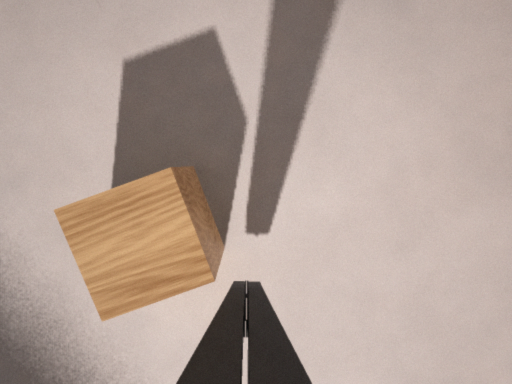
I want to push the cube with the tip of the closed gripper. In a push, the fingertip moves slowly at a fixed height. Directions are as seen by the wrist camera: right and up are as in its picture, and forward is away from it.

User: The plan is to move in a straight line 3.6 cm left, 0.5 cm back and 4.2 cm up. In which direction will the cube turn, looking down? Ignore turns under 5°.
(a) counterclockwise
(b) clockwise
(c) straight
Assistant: a
